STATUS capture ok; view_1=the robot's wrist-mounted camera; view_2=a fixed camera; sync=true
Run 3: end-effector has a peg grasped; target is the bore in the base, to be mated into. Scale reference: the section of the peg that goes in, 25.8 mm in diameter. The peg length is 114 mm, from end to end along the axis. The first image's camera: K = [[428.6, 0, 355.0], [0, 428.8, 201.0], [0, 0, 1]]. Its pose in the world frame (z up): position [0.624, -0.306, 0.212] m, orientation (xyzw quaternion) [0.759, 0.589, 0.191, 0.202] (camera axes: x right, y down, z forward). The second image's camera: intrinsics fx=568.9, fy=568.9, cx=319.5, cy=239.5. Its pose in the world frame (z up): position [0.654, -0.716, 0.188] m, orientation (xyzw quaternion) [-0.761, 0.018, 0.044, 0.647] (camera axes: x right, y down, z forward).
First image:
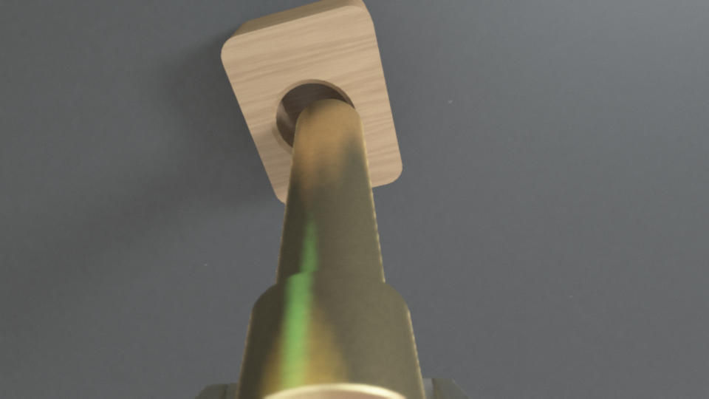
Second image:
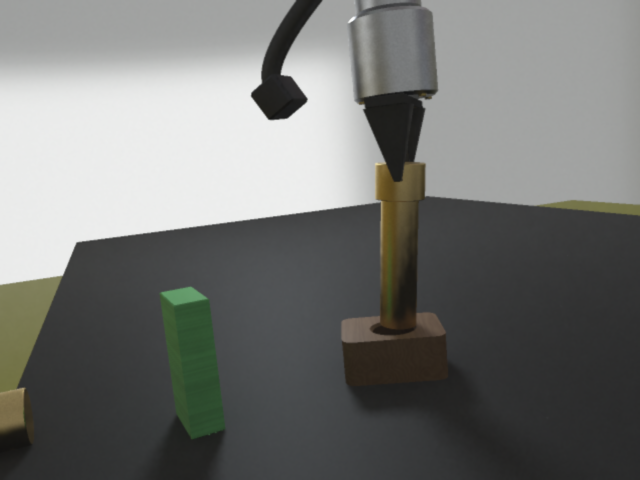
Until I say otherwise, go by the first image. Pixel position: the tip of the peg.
(329, 130)
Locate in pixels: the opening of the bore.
(314, 122)
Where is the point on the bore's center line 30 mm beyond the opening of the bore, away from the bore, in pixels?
(311, 157)
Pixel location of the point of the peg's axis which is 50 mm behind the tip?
(330, 211)
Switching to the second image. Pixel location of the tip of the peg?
(398, 323)
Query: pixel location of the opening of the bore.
(393, 327)
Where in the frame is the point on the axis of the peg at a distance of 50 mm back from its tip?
(399, 254)
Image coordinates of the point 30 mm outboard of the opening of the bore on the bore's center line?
(390, 286)
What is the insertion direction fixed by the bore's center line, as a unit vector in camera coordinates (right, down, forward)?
[0.09, 0.98, 0.16]
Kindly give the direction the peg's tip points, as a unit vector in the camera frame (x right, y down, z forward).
[0.01, 0.98, 0.18]
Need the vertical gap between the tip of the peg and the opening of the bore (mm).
1.2 mm
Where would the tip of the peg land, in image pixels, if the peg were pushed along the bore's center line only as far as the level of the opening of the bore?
(398, 324)
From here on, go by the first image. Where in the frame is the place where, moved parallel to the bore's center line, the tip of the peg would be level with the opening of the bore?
(329, 129)
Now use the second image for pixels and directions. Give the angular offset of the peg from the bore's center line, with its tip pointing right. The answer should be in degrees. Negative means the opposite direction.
-5
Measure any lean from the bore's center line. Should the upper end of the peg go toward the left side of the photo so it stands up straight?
Yes
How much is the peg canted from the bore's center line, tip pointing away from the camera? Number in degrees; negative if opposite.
1
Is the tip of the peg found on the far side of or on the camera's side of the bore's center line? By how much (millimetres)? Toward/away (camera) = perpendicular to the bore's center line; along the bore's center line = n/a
Far side, 5.3 mm
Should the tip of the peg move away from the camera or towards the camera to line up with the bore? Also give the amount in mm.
Towards, 5.3 mm
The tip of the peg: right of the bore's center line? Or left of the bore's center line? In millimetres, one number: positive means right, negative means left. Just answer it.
3.8
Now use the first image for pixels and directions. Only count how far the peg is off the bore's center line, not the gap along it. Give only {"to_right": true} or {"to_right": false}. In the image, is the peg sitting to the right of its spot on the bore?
{"to_right": true}
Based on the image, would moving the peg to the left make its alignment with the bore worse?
No
